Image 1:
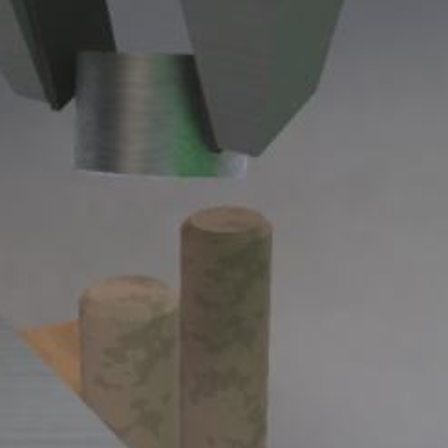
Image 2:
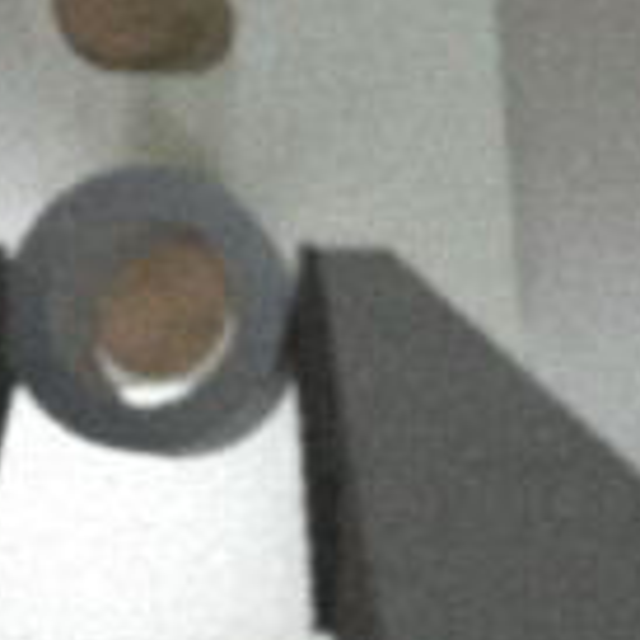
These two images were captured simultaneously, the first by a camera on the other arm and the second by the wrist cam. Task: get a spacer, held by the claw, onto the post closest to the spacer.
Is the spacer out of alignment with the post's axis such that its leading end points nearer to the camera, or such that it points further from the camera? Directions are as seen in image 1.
Nearer
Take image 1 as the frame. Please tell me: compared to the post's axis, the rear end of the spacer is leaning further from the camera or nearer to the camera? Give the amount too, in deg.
Further, 16 degrees
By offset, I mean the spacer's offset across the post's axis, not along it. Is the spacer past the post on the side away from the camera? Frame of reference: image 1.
No
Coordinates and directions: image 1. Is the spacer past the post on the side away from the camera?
No
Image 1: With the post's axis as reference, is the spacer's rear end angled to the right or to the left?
Right
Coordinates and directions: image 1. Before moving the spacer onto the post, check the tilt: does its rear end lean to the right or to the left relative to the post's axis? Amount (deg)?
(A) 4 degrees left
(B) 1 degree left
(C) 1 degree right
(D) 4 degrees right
D
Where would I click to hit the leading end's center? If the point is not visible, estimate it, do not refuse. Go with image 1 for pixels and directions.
(157, 173)
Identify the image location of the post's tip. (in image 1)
(128, 290)
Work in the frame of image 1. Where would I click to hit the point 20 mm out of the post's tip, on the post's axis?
(125, 106)
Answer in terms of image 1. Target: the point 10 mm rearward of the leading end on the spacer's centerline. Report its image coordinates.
(164, 72)
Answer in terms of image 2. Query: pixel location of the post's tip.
(155, 313)
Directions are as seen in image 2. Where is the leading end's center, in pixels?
(178, 329)
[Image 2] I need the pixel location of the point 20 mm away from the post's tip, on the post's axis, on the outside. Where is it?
(117, 360)
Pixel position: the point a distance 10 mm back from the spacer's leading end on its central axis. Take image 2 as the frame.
(146, 311)
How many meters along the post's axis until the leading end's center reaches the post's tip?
0.0133 m
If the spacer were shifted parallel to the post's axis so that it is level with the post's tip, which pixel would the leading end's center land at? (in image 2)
(196, 302)
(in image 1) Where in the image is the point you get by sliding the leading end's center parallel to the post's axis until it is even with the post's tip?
(158, 294)
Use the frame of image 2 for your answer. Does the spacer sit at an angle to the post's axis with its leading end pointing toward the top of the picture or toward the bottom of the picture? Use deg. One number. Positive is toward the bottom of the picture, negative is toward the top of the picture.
15
